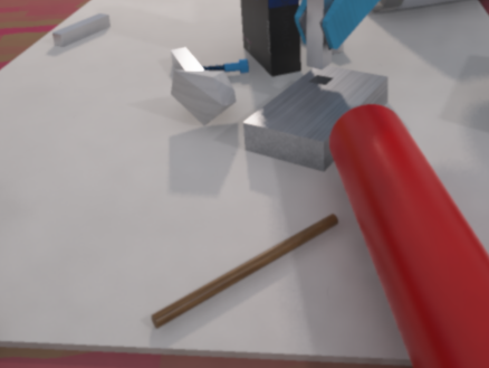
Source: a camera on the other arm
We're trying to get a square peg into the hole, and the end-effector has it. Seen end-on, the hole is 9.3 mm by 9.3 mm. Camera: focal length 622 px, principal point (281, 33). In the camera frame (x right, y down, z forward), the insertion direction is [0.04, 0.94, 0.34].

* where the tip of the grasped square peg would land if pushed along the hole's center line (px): (319, 79)
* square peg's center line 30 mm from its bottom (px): (319, 5)

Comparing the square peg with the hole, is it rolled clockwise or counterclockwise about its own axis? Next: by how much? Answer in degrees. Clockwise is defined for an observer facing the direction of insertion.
Can't tell exactly from this view: probably between 27 degrees clockwise and 2 degrees counterclockwise. A closer look or another angle would help.

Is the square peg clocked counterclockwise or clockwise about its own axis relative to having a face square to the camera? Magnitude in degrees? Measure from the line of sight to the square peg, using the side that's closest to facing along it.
Can't tell exactly from this view: probably between 38 degrees clockwise and 9 degrees clockwise. I'd look again from closer, or from another side.
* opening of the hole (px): (321, 79)
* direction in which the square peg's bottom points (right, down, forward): [0.01, 0.93, 0.36]
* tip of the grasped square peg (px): (318, 65)
